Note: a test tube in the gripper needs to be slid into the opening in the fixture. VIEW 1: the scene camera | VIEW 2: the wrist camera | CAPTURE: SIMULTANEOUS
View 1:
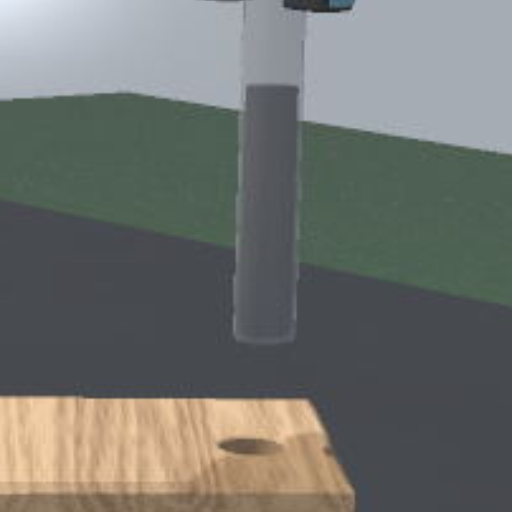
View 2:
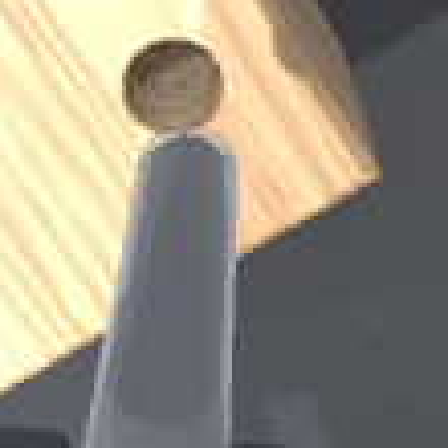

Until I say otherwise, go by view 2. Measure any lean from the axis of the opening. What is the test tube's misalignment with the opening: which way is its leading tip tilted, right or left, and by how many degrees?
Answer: Right, 2.6 degrees

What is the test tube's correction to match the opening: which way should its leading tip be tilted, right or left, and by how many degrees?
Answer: Left, 2.6 degrees

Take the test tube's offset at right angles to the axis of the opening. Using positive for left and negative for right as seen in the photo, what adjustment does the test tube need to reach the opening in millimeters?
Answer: +1 mm

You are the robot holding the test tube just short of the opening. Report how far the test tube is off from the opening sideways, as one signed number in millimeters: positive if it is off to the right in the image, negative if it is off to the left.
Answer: +1 mm

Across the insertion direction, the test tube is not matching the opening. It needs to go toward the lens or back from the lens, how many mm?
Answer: Toward the lens, 2 mm.

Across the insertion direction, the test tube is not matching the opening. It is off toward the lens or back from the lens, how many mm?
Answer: Back from the lens, 2 mm.

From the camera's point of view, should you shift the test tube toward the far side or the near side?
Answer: The near side
